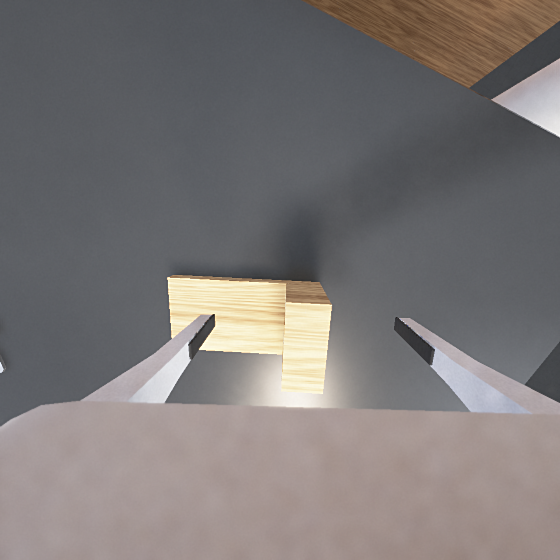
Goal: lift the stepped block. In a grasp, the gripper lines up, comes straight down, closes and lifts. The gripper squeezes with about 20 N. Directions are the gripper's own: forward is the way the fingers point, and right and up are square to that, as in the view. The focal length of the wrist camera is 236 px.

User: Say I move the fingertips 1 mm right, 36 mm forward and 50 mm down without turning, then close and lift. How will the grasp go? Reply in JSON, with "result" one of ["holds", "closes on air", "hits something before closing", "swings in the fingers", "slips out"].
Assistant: {"result": "holds"}

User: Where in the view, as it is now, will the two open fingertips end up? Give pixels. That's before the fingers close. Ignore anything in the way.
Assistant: (233, 362) and (365, 365)

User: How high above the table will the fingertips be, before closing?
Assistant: 22 mm
